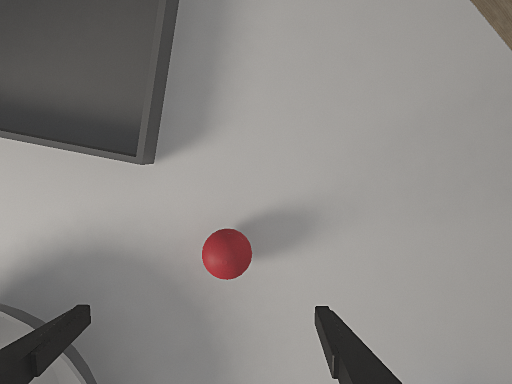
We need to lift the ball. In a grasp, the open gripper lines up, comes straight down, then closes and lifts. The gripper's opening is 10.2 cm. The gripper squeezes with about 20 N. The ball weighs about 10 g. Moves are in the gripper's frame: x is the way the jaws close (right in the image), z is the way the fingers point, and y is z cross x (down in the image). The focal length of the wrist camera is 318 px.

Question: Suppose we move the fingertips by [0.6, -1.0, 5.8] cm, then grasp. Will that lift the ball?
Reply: Yes.
